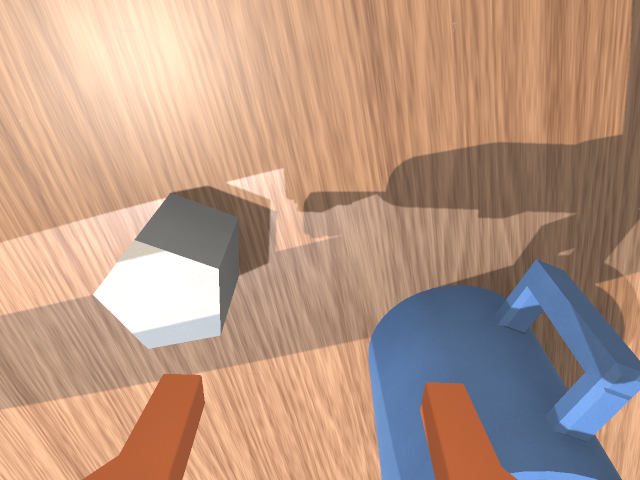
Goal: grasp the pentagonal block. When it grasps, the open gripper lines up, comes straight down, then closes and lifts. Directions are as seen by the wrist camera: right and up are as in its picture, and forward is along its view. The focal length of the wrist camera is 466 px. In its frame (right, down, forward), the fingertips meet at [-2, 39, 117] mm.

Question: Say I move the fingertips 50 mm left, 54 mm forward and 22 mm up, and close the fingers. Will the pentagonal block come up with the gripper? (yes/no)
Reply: yes
